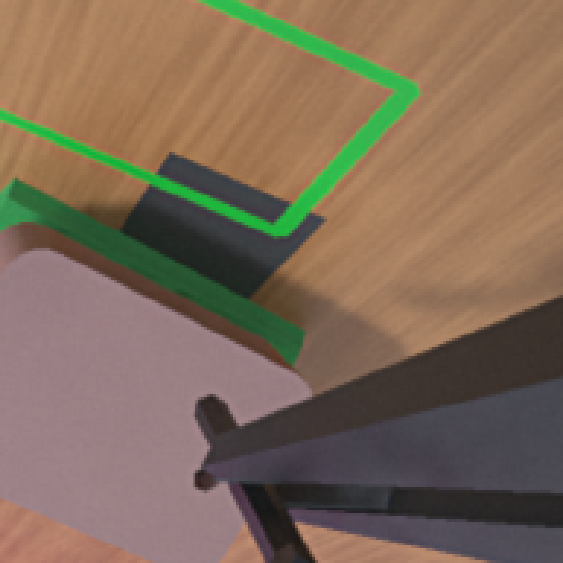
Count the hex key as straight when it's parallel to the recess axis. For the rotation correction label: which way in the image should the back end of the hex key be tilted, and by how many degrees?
Right, 5°
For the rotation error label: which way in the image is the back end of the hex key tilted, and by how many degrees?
Left, 5°
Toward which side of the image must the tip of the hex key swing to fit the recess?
Left
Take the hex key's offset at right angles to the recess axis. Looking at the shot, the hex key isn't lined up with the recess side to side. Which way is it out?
Left
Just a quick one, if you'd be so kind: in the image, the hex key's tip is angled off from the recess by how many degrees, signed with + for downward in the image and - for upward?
+3°
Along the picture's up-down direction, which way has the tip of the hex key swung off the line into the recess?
Downward
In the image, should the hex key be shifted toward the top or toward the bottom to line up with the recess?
Toward the bottom
